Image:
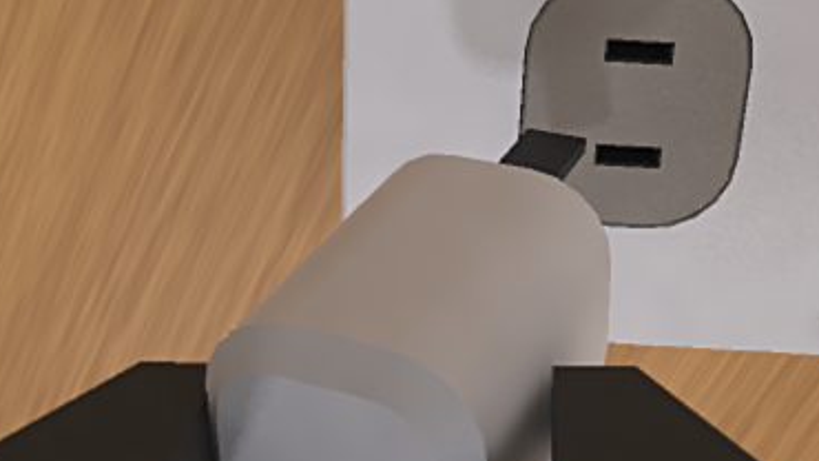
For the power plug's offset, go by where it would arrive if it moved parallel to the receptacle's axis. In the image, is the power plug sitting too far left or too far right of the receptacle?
Left
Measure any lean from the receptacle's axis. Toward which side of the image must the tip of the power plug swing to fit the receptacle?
Left
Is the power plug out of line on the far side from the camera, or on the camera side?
On the far side from the camera, 3.8 mm.
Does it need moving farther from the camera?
No.
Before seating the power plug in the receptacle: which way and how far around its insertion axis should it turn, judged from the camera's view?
clockwise 3°
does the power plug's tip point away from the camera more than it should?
yes
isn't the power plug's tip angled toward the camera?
no
